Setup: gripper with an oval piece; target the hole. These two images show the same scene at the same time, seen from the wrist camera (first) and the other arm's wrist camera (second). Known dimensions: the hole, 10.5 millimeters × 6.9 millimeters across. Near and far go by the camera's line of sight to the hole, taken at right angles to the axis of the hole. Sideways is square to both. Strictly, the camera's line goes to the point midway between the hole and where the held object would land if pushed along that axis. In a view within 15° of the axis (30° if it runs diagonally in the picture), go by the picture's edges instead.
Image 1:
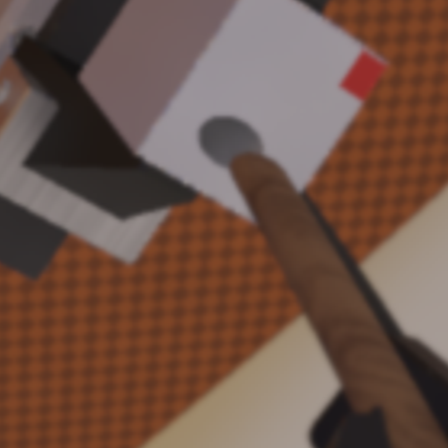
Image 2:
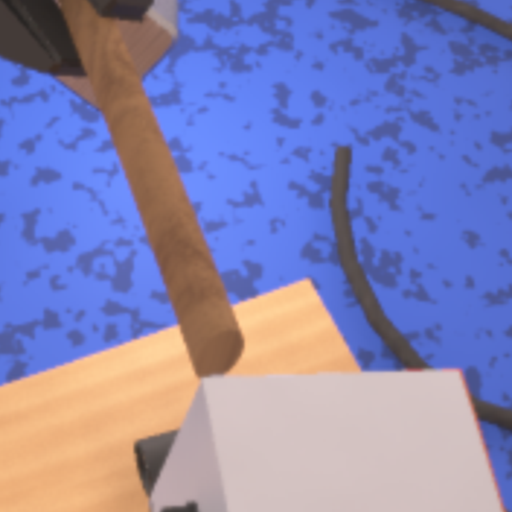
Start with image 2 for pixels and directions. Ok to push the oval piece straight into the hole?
Not yet. Tilt the oval piece's rear end 6° to the right, pivoting on its leading end. Then guide it straight in.
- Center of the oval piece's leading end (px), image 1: (260,176)
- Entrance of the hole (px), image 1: (231,143)
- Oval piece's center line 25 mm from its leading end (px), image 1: (317,277)
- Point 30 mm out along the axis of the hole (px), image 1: (317,238)
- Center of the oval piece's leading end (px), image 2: (219,355)
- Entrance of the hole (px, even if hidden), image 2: (239,446)
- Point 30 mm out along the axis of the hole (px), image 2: (190,225)
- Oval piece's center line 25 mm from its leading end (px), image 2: (158,192)
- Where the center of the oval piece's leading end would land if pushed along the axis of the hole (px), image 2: (238,447)
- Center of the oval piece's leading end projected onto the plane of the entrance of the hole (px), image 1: (229,143)
